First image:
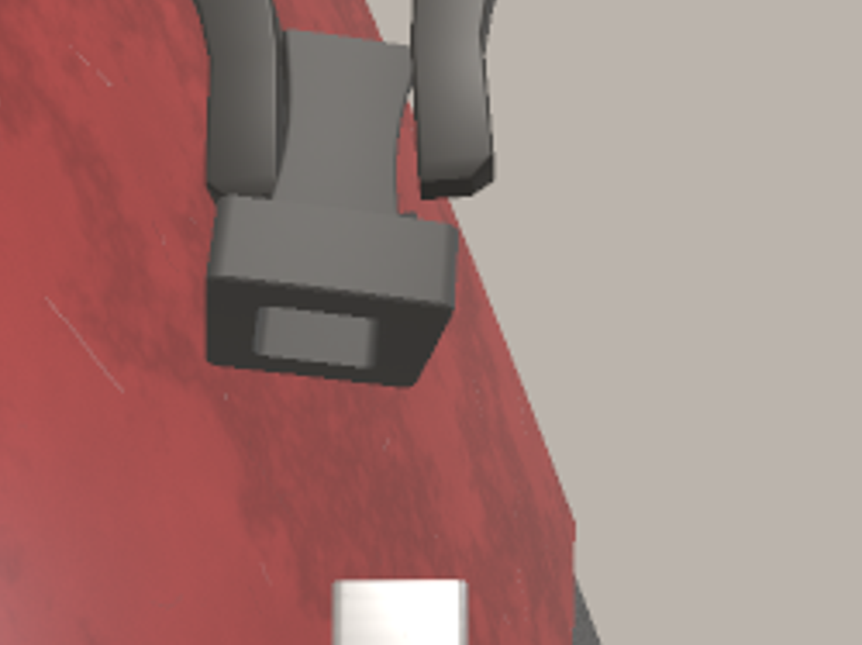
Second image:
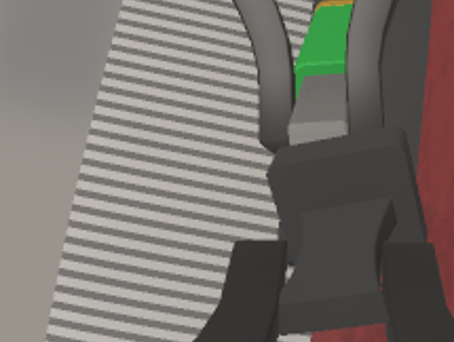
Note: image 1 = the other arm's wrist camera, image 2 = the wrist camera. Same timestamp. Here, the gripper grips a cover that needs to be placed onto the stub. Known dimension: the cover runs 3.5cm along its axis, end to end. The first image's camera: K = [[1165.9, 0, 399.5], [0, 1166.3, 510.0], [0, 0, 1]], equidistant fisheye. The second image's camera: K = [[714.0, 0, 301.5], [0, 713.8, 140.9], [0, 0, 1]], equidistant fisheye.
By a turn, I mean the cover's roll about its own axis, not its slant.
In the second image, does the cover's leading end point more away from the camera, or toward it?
away

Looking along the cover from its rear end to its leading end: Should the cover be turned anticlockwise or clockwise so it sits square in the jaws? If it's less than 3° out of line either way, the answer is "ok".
clockwise

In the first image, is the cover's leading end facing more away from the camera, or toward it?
toward
